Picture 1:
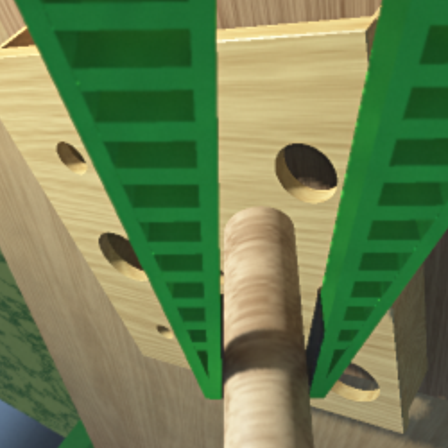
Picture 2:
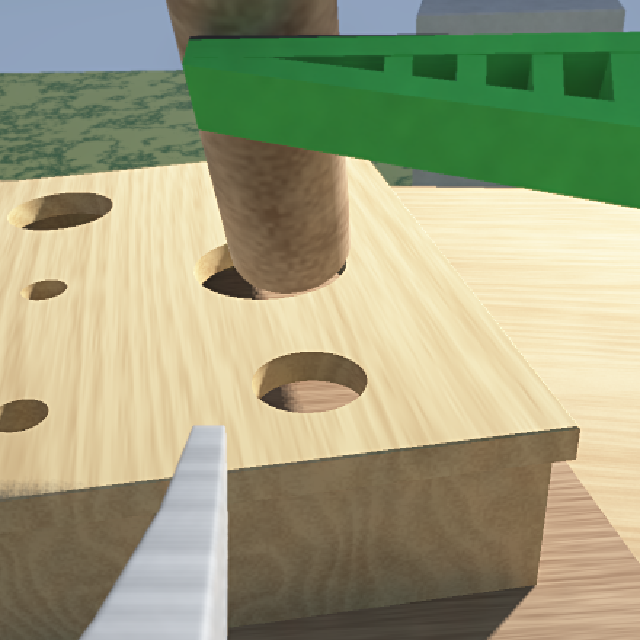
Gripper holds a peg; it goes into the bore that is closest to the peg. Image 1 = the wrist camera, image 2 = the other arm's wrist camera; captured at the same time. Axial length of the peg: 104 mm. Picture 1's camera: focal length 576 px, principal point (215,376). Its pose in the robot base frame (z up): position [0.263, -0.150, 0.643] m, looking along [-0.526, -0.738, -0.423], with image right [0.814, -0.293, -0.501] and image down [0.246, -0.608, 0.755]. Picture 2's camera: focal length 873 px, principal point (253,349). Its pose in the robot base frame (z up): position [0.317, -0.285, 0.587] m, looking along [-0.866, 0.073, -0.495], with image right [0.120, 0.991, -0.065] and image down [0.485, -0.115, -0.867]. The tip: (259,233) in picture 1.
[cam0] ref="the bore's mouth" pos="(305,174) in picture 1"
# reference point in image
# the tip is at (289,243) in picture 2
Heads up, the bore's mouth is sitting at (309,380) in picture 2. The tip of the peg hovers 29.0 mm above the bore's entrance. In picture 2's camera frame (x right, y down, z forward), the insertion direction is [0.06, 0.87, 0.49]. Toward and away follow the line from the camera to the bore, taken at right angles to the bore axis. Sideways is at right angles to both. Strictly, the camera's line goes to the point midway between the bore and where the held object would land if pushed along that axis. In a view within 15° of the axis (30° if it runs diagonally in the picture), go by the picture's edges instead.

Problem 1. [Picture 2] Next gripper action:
Swing the peg's back end 4° to the right and 30° further from the camera, pivoting on its tip. Move the peg 2.6 mm to the right and 2.7 mm nearer to the camera. Then slide it straight in.

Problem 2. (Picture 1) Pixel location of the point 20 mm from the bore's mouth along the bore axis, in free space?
(278,211)

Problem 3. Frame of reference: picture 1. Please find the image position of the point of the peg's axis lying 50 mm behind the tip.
(264,363)

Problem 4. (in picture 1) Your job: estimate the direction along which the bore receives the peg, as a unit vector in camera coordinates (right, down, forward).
[0.50, -0.75, 0.42]

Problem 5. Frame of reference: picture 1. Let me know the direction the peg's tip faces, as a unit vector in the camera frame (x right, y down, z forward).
[0.01, -0.85, 0.52]

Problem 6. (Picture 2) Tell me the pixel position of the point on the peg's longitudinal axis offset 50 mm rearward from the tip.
(256,26)

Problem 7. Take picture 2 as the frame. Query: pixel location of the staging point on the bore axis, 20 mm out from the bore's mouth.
(305,291)

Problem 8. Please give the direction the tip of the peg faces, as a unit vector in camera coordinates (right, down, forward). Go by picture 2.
[0.13, 0.51, 0.85]

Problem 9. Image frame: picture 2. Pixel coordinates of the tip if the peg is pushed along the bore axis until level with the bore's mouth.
(296,374)

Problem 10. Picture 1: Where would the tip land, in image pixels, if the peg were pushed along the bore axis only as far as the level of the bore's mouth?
(298,179)
